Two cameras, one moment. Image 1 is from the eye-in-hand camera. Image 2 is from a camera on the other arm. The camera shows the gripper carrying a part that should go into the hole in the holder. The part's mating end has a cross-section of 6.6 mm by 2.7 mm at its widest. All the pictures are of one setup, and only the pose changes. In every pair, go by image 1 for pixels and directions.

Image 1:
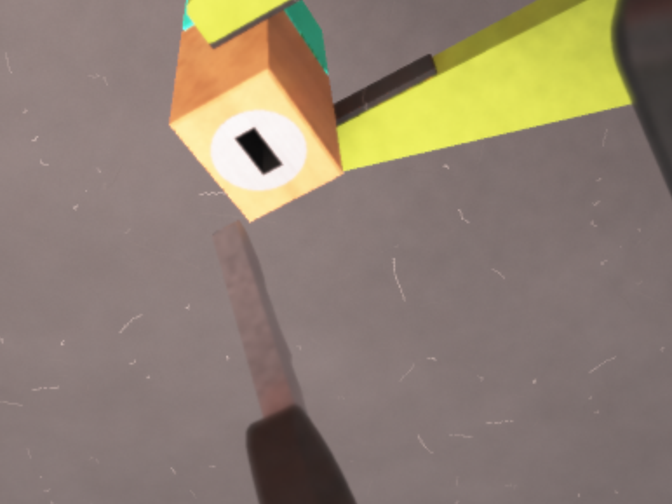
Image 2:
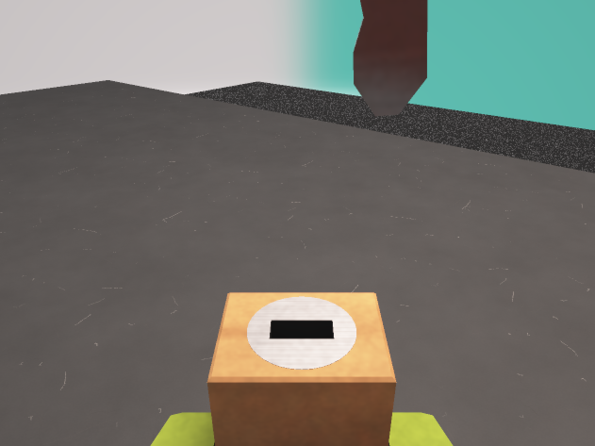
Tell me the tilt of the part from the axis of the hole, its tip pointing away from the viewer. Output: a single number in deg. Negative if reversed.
-2
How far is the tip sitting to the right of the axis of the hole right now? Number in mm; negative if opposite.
-3.2
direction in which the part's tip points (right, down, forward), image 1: [-0.29, -0.61, 0.74]

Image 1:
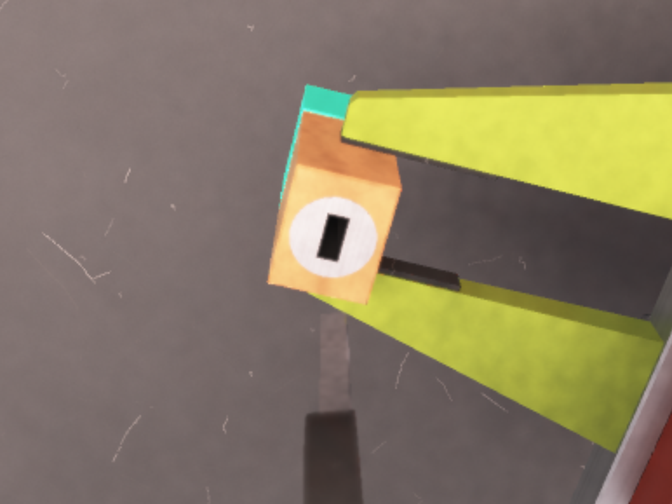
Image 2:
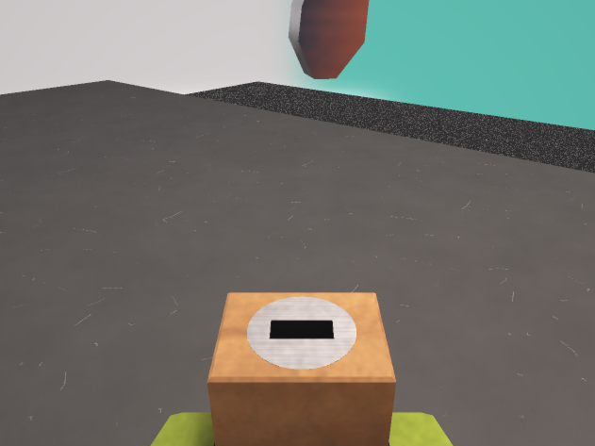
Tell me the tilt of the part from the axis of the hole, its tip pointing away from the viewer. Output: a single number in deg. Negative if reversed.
+3
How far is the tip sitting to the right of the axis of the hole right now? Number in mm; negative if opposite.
+0.3
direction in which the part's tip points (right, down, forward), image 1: [-0.01, -0.32, 0.95]

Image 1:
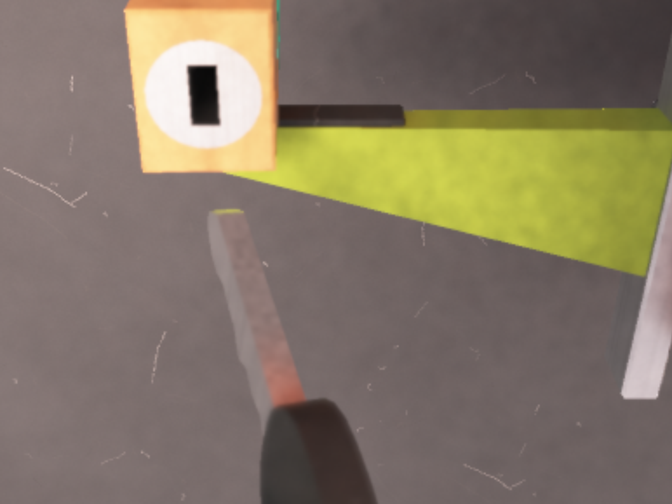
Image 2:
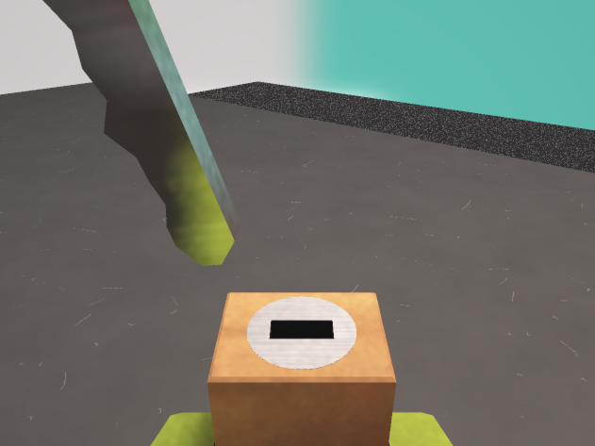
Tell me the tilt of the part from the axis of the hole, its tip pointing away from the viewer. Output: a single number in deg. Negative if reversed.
-9
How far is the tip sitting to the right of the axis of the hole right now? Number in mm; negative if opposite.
+3.9
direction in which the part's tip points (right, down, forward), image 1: [-0.29, -0.65, 0.70]

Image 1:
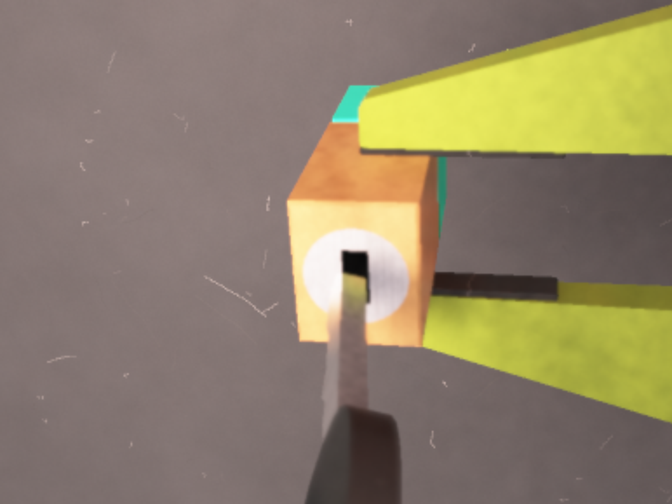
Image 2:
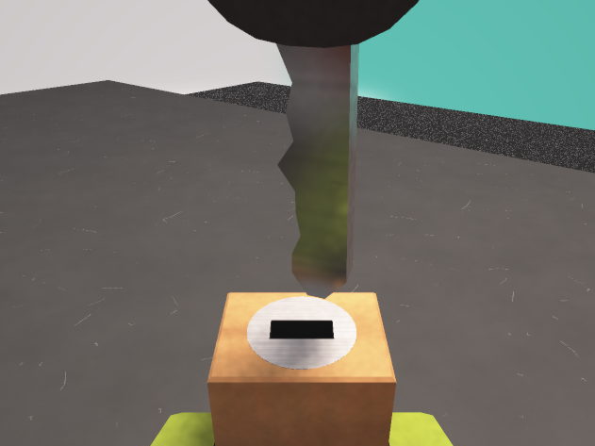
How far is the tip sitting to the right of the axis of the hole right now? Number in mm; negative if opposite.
-0.8
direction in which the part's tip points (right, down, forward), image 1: [0.02, -0.45, 0.89]

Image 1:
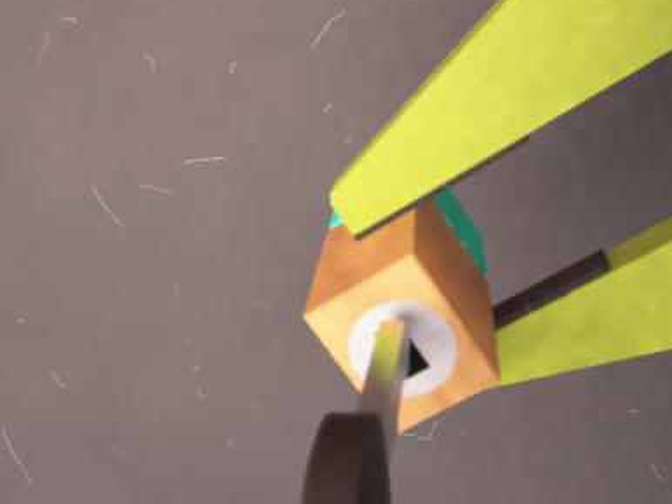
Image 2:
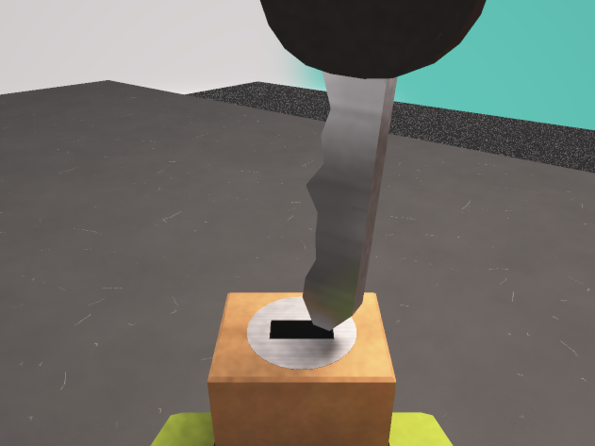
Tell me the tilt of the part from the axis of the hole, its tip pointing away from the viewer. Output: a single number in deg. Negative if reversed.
+2
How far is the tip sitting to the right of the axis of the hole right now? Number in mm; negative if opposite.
-0.7
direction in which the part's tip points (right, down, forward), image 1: [0.16, -0.30, 0.94]
